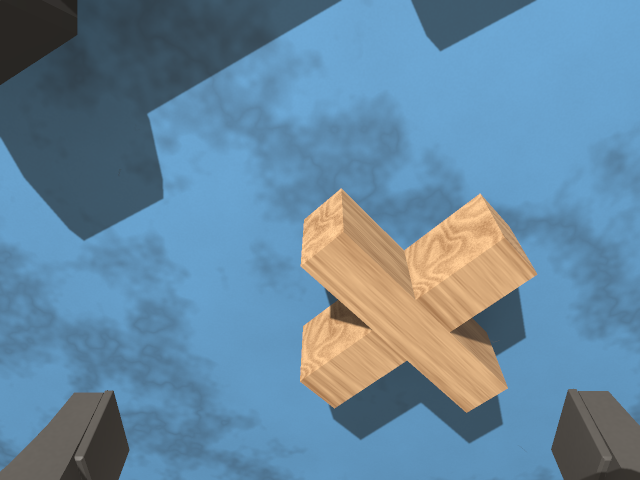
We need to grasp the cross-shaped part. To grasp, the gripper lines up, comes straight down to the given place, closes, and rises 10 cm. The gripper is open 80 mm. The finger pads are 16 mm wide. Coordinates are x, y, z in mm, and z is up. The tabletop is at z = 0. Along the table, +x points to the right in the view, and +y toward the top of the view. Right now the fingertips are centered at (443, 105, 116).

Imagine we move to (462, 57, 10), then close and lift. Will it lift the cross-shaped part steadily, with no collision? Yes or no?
Yes

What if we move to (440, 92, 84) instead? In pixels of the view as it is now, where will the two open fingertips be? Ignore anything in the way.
(157, 356) and (484, 355)

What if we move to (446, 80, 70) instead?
(199, 357) and (488, 356)

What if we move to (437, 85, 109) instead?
(120, 462) and (496, 462)

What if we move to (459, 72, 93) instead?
(238, 443) and (561, 443)
